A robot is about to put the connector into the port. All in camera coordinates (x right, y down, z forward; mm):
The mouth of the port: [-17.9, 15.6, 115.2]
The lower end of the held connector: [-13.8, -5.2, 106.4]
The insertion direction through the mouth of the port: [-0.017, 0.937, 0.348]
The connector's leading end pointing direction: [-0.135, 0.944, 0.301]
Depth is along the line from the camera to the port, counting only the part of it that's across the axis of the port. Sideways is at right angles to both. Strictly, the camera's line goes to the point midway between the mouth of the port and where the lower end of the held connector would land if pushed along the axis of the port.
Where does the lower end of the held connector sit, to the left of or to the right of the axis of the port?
right

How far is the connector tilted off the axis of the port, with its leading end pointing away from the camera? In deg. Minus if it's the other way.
-2

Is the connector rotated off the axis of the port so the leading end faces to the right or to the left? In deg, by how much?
left, 7°

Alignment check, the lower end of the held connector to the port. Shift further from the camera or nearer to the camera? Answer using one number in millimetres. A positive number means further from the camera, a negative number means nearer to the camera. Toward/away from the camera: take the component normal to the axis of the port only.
2
